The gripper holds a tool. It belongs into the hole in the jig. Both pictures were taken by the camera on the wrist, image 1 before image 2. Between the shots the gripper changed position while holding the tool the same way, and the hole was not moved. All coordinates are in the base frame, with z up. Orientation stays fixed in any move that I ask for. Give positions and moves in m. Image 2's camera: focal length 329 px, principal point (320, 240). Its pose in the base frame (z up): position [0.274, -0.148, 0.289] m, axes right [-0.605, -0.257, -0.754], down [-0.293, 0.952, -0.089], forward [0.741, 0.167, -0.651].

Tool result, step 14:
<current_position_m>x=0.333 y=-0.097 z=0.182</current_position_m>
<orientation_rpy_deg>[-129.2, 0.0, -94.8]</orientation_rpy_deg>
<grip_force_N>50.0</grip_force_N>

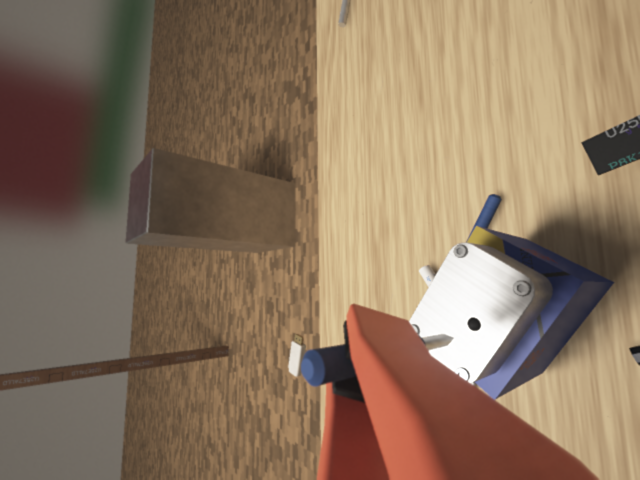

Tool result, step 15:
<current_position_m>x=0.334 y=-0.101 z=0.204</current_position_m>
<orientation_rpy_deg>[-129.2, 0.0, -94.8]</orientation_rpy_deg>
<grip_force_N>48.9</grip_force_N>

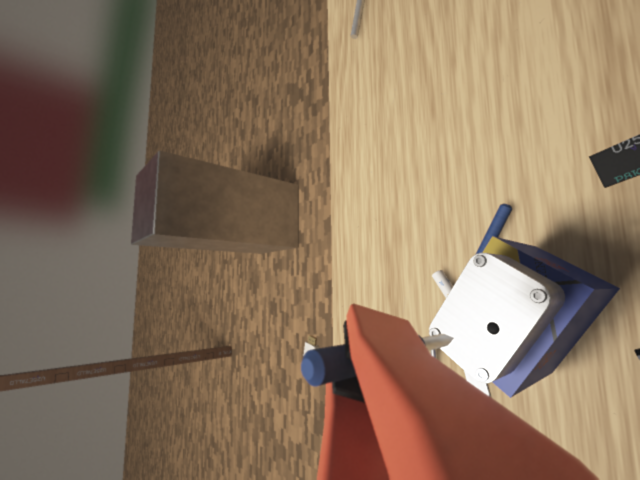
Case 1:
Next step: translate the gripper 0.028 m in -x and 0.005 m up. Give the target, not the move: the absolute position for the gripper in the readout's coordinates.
x=0.306 y=-0.101 z=0.209
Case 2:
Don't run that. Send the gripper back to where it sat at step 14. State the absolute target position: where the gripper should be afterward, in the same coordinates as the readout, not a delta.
x=0.333 y=-0.097 z=0.182
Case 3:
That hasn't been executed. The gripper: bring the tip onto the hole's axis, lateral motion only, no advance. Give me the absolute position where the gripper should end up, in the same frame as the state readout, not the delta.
x=0.335 y=-0.101 z=0.204
